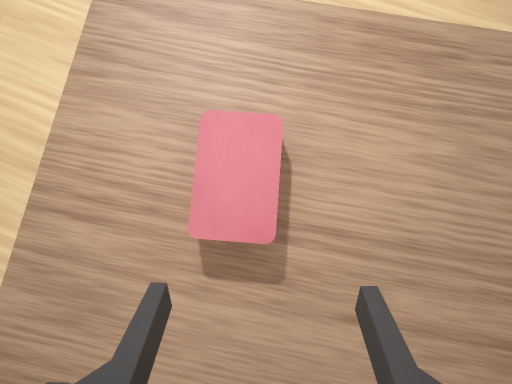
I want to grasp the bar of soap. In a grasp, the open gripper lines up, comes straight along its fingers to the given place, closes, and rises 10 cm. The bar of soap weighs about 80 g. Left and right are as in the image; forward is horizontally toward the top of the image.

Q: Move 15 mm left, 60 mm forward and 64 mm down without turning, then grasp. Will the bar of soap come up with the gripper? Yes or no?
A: Yes

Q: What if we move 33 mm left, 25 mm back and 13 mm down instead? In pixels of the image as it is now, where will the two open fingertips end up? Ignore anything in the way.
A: (103, 347) and (276, 351)

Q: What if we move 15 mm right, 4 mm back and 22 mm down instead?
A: (213, 295) and (374, 298)

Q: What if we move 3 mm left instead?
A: (161, 295) and (349, 298)

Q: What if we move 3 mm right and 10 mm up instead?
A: (169, 300) and (375, 303)
